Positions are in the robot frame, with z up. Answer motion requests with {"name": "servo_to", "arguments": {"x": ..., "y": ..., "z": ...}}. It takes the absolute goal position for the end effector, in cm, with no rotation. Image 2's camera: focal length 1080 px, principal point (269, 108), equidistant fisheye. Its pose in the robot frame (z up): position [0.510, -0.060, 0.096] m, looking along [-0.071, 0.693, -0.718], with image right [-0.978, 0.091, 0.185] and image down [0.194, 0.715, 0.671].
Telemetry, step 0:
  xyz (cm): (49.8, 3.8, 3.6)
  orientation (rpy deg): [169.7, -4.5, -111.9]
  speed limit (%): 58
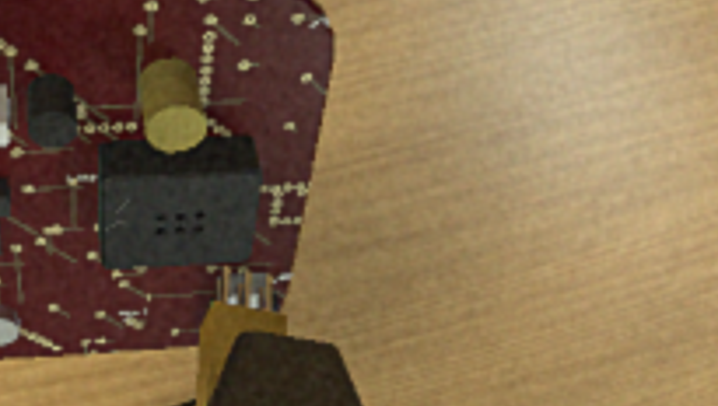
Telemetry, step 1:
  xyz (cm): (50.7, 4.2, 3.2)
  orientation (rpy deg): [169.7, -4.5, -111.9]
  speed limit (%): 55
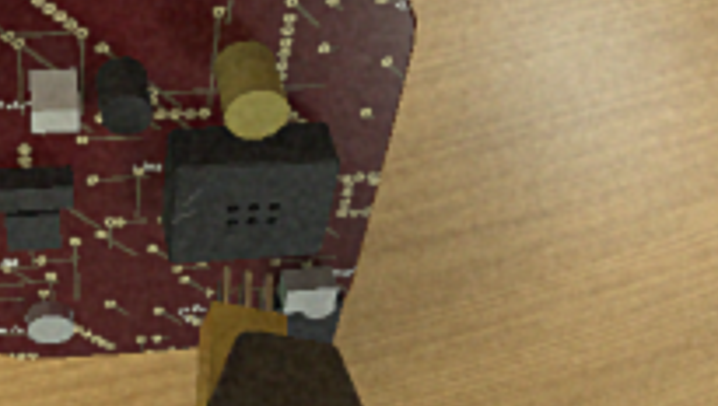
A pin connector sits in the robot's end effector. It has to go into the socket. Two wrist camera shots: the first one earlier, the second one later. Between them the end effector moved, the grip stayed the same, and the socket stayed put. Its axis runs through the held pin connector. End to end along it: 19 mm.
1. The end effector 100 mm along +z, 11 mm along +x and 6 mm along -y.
{"name": "servo_to", "arguments": {"x": 51.8, "y": 3.6, "z": 13.2}}
